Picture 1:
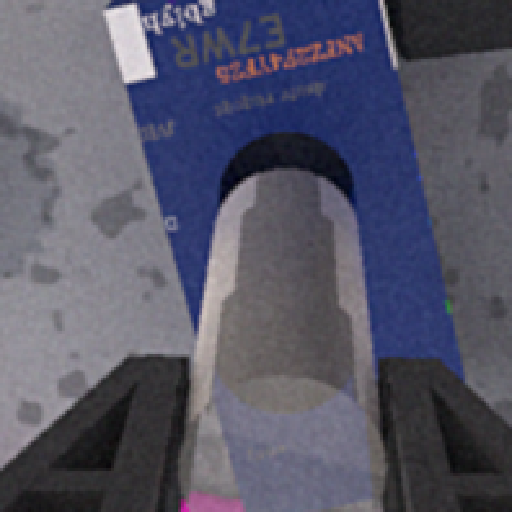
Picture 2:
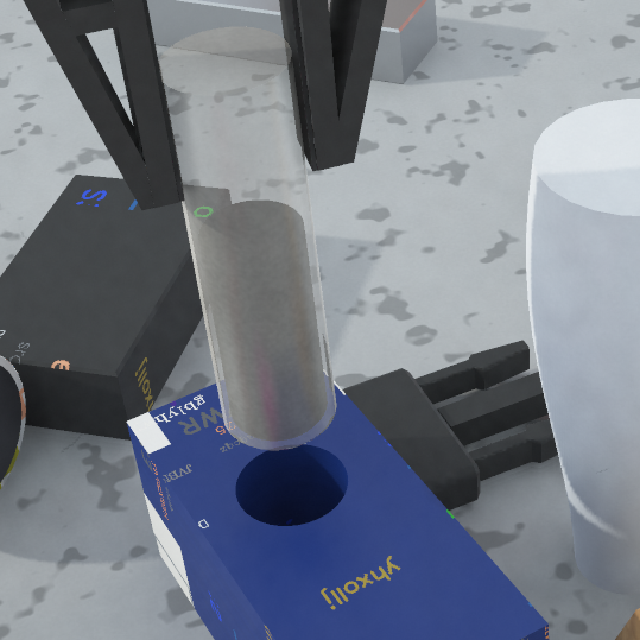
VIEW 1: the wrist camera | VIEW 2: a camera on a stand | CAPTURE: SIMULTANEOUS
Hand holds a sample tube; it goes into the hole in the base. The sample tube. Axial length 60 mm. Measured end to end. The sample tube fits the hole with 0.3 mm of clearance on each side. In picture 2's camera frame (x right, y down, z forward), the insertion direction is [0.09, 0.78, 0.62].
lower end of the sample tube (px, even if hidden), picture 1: [286, 235]
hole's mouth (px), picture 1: [287, 198]
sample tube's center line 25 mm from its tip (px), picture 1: [285, 313]
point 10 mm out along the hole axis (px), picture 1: [286, 223]
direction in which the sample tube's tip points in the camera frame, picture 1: [0.00, -0.34, 0.94]
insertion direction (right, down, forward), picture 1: [0.00, -0.34, 0.94]
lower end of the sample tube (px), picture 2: [280, 414]
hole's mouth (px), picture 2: [291, 484]
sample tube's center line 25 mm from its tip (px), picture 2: [259, 281]
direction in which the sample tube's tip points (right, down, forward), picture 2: [0.09, 0.78, 0.62]
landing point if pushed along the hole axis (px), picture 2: [291, 484]
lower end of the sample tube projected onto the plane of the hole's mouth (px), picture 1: [287, 198]
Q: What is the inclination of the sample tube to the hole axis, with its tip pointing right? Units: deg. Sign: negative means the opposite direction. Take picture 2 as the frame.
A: 0
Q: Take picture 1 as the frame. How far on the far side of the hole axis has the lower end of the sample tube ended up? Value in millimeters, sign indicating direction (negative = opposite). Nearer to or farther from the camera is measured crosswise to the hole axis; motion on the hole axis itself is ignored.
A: 0
